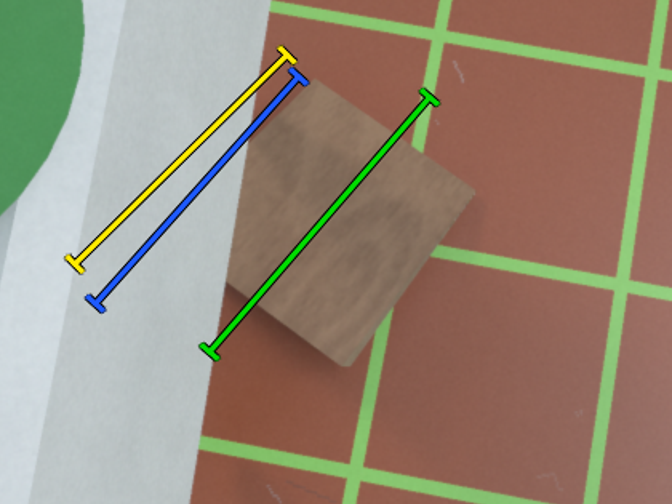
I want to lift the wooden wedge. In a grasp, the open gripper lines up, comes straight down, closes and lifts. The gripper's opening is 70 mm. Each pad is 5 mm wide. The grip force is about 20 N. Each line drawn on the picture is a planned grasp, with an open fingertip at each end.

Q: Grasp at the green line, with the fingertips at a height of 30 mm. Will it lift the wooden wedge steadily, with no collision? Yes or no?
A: No
